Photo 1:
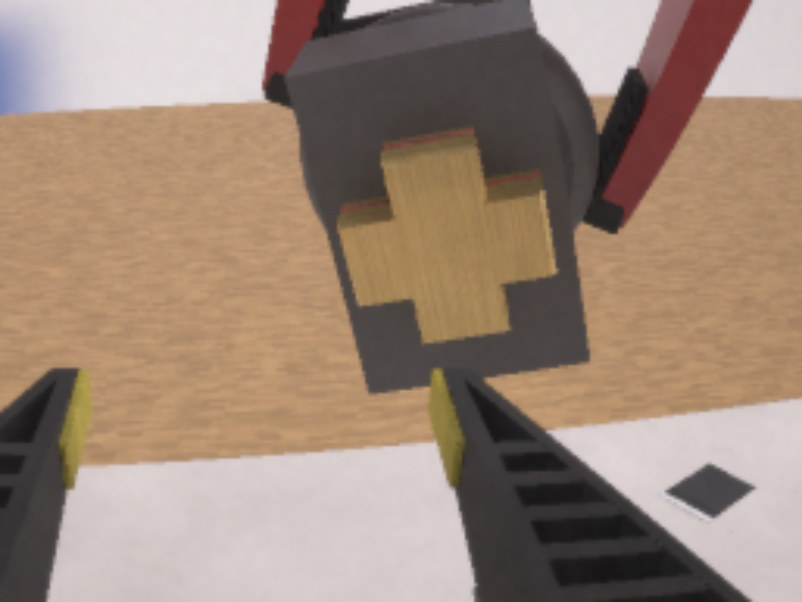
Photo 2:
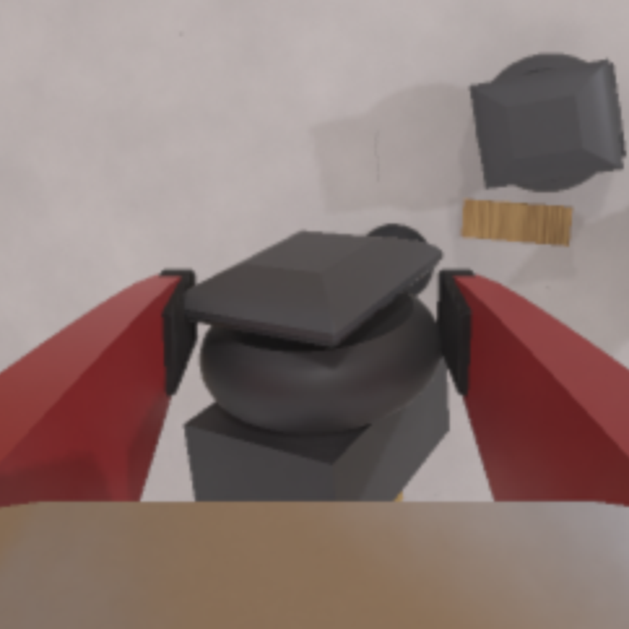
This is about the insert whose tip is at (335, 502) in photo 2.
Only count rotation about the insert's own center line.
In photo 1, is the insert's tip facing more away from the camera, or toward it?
Toward
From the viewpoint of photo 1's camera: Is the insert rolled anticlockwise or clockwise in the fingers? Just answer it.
Anticlockwise
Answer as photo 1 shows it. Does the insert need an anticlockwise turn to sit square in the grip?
No
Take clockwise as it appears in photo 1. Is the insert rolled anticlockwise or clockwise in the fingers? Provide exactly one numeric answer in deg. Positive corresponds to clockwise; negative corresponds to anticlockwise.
-32
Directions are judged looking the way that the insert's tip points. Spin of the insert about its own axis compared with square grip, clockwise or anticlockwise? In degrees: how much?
32° clockwise
